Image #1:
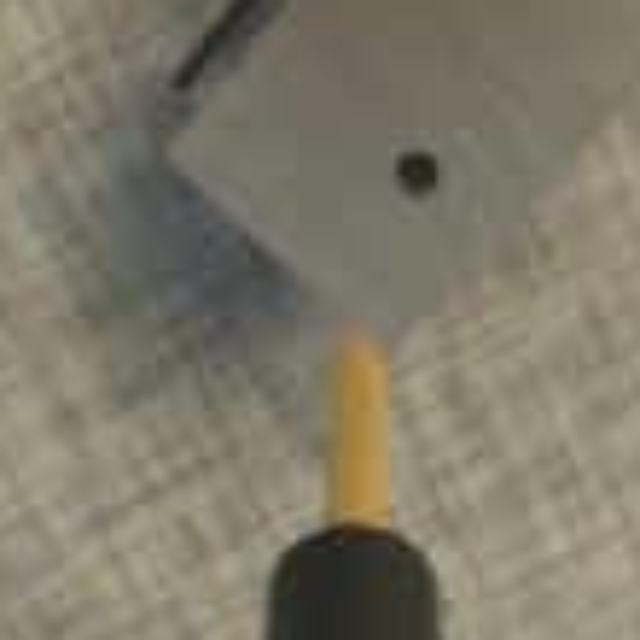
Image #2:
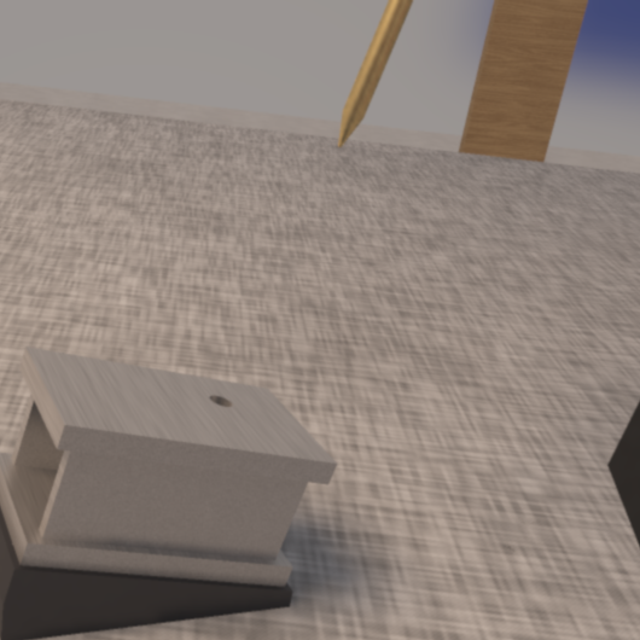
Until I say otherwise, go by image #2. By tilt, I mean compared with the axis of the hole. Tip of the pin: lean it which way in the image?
Right

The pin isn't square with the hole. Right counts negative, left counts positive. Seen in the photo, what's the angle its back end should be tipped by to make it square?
2°

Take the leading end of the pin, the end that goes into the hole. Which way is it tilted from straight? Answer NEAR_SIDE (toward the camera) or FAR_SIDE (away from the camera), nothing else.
NEAR_SIDE

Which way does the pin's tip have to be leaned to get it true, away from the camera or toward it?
Away

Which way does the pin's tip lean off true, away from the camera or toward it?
Toward

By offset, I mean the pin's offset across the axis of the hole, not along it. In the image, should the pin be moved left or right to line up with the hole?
Left

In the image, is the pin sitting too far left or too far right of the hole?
Right

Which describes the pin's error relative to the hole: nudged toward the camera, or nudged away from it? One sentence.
It's nudged toward the camera.

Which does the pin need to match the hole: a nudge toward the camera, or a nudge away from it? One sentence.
It needs a nudge away from the camera.
